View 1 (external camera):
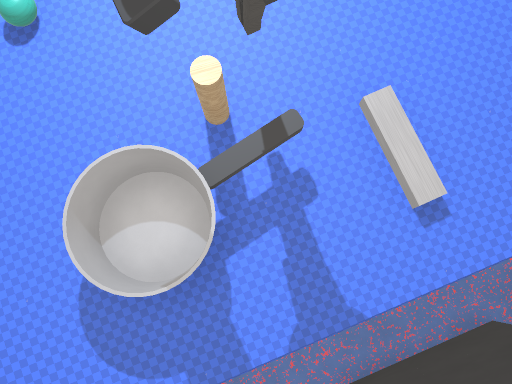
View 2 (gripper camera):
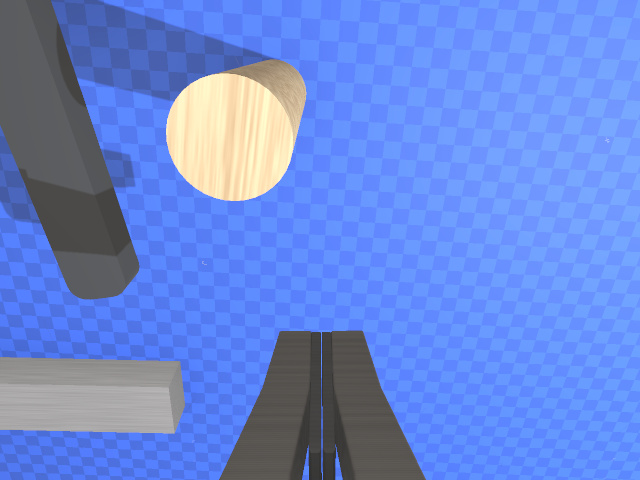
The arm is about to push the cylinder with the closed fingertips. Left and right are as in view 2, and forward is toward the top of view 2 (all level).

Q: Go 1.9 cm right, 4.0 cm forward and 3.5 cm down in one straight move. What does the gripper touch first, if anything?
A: Nothing
